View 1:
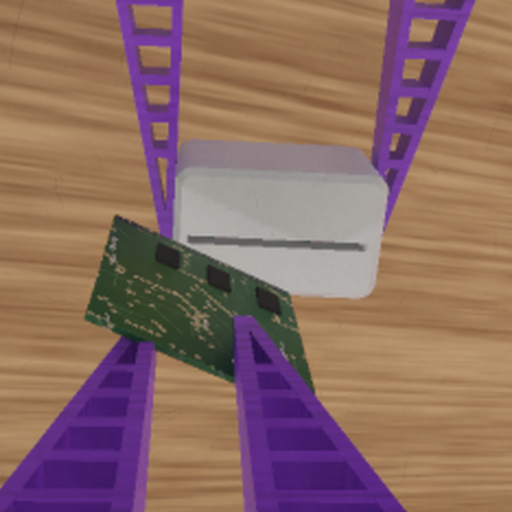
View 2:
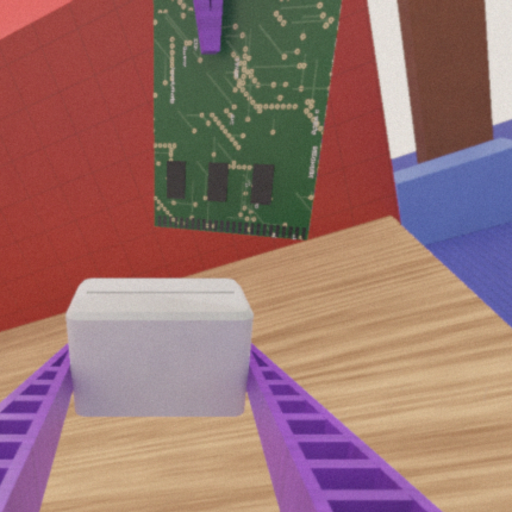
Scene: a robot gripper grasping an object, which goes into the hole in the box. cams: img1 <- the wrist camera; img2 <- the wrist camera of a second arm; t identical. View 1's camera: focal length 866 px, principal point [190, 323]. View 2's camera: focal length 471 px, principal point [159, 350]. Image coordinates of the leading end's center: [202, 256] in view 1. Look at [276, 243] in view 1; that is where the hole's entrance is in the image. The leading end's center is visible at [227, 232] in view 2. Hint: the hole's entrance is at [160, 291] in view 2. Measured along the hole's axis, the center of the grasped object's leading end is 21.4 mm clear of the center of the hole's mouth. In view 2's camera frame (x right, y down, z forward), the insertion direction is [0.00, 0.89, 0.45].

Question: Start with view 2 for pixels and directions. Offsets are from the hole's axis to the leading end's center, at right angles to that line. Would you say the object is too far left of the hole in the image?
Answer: No
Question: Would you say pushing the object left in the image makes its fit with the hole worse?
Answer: No
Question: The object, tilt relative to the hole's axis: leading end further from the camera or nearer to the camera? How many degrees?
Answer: 0°
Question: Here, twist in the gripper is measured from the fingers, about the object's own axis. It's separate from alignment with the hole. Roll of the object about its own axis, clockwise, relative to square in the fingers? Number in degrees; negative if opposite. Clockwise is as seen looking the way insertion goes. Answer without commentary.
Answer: 25
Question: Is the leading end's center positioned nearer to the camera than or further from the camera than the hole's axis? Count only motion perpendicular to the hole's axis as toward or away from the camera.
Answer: nearer
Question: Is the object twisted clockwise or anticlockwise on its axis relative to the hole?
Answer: clockwise
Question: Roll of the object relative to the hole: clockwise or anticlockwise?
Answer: clockwise
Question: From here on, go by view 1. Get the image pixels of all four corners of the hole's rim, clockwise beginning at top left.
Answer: [187, 235], [365, 244], [364, 251], [186, 243]
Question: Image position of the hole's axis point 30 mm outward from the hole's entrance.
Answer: [286, 281]
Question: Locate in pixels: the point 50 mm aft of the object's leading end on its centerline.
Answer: [204, 334]
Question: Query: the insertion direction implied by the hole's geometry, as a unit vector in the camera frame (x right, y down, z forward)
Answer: [0.01, -0.41, 0.91]
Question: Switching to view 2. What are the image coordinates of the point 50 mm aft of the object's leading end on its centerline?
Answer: [238, 53]
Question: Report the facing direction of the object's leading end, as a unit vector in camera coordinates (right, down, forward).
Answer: [0.00, 0.89, 0.45]
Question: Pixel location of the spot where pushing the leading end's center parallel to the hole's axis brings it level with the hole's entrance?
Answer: [223, 294]
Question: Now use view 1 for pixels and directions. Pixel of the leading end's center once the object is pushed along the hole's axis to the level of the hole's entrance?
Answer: [202, 230]
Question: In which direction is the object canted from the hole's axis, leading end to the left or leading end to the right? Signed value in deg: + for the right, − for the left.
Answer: 0
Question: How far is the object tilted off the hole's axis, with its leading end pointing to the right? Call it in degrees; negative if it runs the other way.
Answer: 0
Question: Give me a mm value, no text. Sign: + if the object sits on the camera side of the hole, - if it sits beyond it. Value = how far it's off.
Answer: 7.2
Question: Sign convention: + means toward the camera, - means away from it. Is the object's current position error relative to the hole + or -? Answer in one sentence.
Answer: The error is +.
